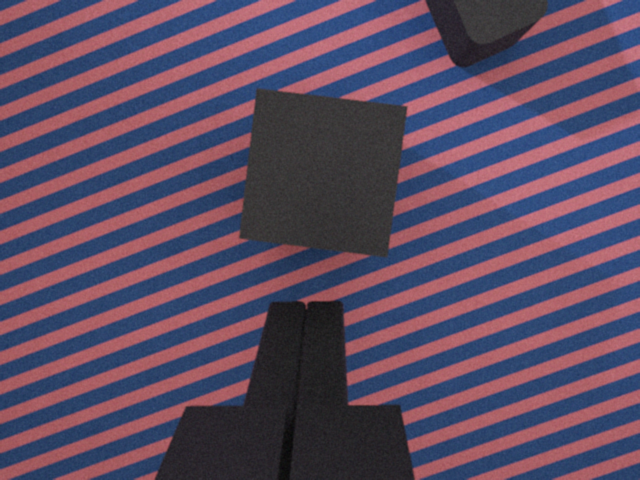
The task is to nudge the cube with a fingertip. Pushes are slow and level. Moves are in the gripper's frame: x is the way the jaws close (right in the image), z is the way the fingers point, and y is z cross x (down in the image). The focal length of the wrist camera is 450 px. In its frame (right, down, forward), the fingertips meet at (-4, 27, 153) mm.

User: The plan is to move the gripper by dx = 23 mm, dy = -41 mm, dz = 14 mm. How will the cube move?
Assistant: It slides, and turns counterclockwise by about 25° (seen from above).

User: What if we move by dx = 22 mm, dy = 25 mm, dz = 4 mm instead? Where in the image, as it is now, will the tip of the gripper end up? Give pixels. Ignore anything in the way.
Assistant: (369, 371)
